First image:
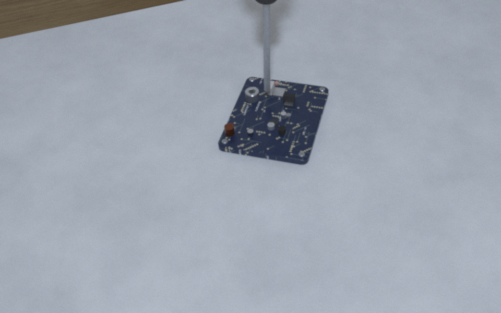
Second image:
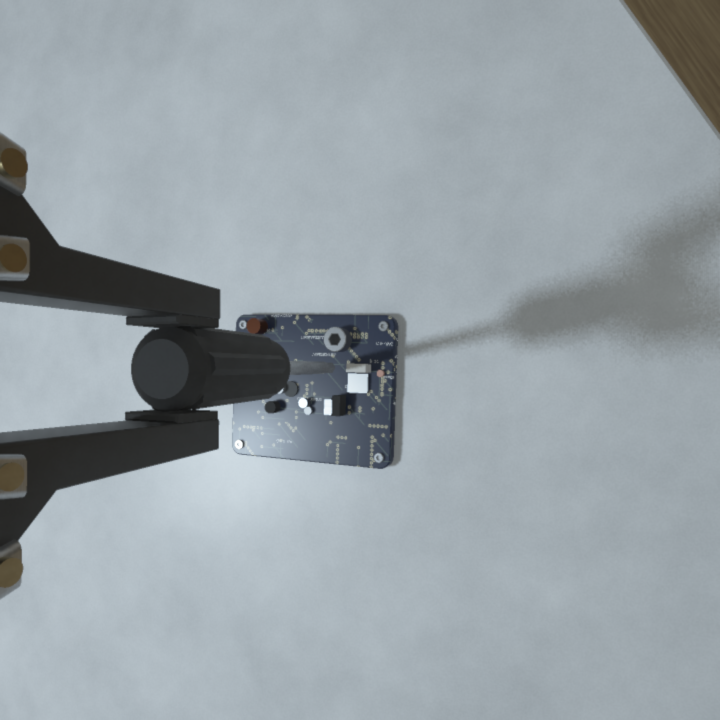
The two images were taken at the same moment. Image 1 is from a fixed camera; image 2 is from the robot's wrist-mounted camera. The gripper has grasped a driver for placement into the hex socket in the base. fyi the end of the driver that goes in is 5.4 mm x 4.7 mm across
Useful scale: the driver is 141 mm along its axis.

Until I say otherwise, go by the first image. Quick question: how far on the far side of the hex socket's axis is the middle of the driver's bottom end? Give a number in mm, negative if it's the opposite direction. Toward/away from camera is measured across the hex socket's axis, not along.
-4.4
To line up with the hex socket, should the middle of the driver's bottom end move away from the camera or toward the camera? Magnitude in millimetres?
4.4 mm away
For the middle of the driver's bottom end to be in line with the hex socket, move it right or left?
left
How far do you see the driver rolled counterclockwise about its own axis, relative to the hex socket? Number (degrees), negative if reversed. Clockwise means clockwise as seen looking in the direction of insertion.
2
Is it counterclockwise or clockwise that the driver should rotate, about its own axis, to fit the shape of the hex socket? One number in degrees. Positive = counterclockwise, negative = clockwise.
-2
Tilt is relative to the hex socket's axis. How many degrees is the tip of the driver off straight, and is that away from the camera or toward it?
8°, toward the camera
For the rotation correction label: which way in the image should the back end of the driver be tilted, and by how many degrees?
Left, 3°
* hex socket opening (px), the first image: (251, 91)
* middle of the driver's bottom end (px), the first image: (267, 90)
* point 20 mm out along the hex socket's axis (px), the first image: (250, 72)
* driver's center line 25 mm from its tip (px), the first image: (266, 63)
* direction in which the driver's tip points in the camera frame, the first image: [0.02, 0.77, 0.64]
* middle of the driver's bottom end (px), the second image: (329, 367)
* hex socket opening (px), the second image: (334, 339)
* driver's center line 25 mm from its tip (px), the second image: (313, 367)
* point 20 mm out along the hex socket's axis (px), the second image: (316, 337)
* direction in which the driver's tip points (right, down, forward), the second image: [0.22, 0.00, 0.98]
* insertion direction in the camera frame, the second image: [0.35, 0.01, 0.93]
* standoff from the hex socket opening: 3.7 mm
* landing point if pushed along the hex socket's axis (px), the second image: (333, 367)
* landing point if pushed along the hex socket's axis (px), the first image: (267, 93)
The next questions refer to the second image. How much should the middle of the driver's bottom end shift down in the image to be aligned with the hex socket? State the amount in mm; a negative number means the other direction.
-13.4
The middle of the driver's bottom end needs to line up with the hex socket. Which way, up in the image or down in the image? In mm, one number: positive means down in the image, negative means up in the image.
-13.4
